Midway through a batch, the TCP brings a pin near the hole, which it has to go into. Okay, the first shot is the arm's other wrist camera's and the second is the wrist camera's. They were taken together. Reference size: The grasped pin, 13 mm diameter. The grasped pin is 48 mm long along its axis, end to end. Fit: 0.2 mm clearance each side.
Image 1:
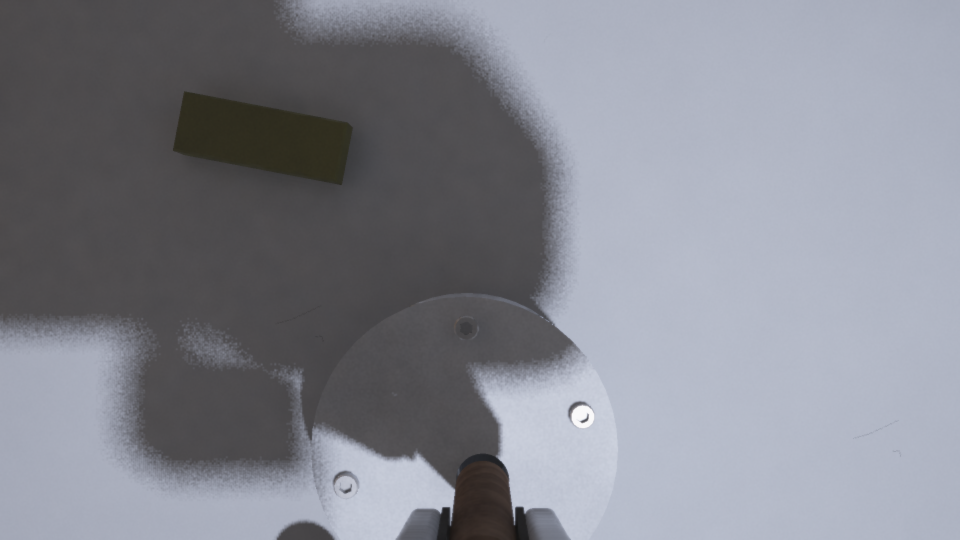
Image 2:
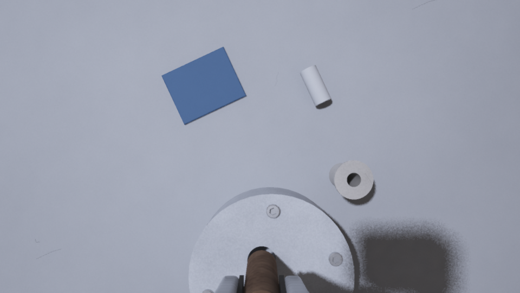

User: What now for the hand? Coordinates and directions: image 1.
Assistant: It's lined up and straight, so slide it straight in.

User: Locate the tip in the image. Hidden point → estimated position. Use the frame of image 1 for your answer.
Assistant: (482, 486)

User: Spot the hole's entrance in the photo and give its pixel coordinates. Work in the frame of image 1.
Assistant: (482, 480)

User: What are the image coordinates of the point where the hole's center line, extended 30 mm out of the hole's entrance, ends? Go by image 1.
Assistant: (482, 525)

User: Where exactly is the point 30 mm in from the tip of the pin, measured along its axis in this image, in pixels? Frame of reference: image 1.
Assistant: (482, 534)

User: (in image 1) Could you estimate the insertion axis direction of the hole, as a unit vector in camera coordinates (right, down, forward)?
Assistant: [0.00, 0.00, 1.00]

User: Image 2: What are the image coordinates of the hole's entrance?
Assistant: (261, 260)

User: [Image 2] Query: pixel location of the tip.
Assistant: (261, 264)

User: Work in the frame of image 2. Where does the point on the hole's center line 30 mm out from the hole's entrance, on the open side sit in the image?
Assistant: (261, 285)

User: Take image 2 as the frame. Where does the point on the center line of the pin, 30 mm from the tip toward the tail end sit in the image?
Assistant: (261, 290)

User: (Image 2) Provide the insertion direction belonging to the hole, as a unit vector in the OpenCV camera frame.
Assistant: [0.00, 0.00, 1.00]

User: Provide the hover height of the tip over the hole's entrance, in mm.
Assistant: 5.2 mm

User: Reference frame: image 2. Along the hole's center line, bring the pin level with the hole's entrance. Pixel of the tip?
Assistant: (261, 260)

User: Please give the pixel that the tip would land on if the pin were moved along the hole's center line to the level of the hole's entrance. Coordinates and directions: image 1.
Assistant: (482, 480)
